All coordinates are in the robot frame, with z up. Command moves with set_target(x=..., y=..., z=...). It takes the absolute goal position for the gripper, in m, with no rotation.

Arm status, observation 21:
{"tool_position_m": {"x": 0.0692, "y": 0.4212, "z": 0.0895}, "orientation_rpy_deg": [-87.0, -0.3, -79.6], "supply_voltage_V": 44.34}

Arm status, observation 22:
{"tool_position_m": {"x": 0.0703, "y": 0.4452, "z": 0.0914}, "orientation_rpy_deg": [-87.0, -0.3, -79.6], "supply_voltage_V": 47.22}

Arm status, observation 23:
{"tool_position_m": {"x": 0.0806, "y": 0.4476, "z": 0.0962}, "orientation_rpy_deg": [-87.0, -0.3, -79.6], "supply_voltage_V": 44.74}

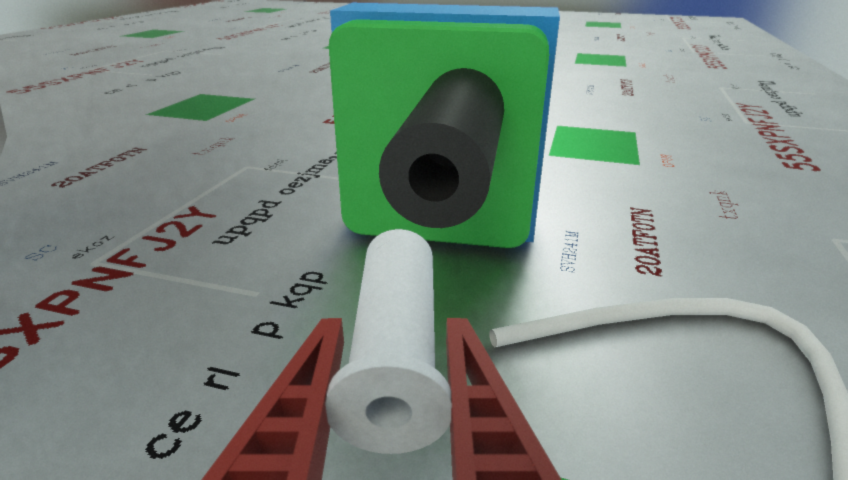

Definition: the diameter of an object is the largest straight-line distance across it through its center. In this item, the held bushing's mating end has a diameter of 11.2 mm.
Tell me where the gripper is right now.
{"x": 0.0806, "y": 0.4476, "z": 0.0962}
